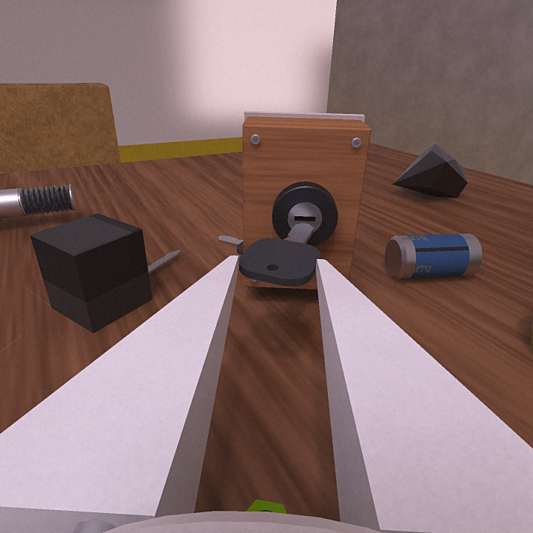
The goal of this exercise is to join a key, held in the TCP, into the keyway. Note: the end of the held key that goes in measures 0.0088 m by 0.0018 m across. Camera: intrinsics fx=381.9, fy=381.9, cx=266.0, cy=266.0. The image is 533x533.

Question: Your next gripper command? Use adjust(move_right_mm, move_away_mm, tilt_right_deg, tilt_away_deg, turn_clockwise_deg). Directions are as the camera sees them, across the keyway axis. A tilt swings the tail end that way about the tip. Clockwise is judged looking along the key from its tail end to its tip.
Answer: adjust(0.1, -1.5, 19, 1, 0)
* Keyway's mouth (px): (304, 218)
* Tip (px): (305, 225)
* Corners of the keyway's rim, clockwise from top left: (294, 215), (315, 216), (315, 221), (294, 220)
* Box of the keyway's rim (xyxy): [294, 215, 315, 221]
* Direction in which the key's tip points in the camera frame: [0.36, -0.47, 0.80]
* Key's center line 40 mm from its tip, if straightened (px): (310, 271)
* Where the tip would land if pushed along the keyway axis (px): (305, 222)
